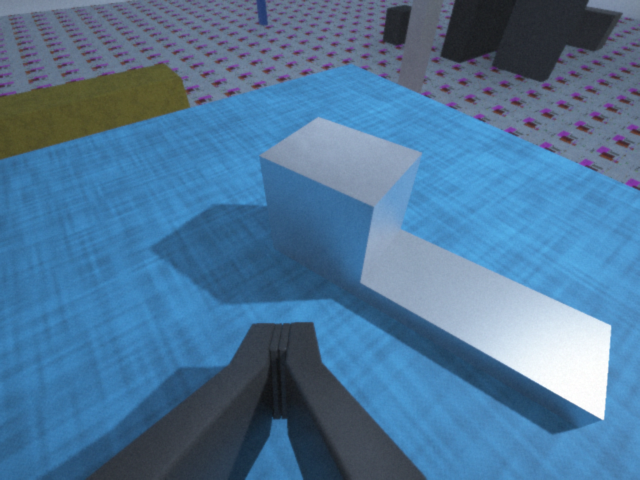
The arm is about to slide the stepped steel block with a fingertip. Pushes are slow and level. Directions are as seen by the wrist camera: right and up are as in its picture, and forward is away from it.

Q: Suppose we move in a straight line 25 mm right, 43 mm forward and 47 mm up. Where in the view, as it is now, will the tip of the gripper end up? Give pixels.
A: [347, 222]

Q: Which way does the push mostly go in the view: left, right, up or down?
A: up

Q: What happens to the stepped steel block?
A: It slides, and turns clockwise by about 20° (seen from above).

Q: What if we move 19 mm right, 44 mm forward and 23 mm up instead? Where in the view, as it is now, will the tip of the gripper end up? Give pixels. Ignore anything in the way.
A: [334, 272]
